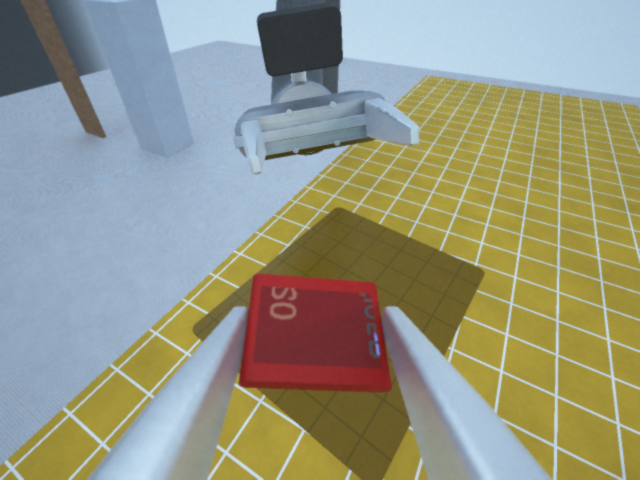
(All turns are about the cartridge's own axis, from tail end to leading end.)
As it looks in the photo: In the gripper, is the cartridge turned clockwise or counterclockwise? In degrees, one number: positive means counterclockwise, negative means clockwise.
-9

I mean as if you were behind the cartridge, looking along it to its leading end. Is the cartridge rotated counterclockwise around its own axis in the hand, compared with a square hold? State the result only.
No
